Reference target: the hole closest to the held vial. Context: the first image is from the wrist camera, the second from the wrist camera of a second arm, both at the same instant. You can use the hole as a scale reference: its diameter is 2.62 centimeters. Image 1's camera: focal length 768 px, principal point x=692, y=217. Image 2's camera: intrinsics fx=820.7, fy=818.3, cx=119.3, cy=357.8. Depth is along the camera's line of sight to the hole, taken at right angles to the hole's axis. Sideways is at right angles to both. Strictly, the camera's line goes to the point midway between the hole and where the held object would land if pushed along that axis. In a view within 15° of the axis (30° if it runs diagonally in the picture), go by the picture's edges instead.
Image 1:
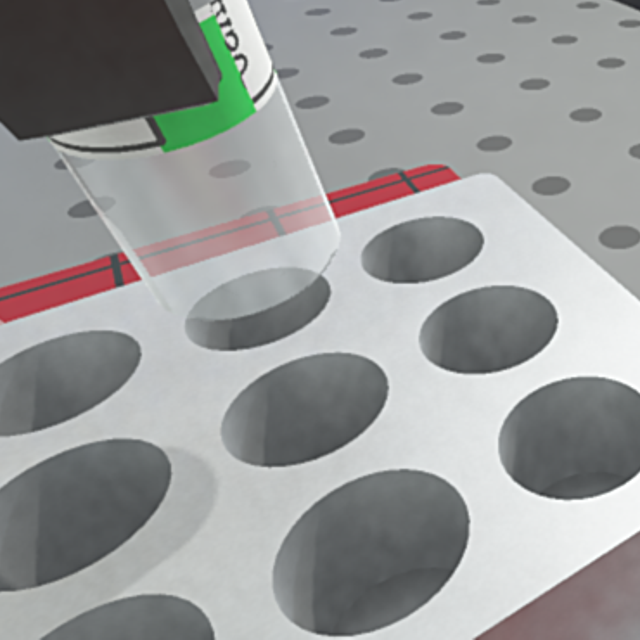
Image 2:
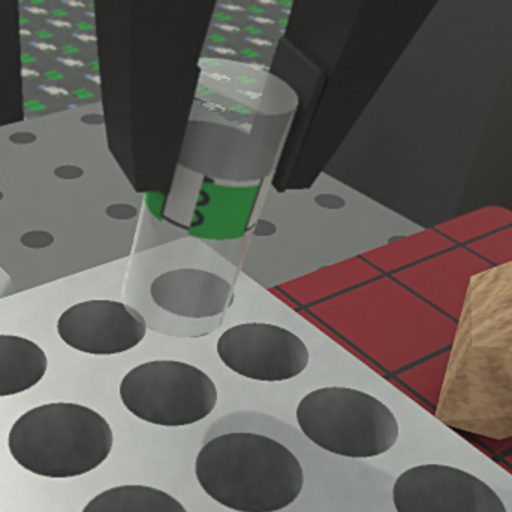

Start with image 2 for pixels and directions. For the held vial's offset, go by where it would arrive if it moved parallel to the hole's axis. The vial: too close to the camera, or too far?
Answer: Too close
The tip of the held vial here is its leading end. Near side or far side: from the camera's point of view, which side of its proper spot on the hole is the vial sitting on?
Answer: Near side
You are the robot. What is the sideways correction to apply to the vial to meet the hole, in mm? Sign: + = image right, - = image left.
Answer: +1 mm
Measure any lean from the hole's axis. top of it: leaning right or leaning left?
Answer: right
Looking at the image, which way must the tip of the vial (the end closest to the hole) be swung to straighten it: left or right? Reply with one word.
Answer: right
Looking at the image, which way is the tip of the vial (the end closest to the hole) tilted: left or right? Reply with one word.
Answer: left
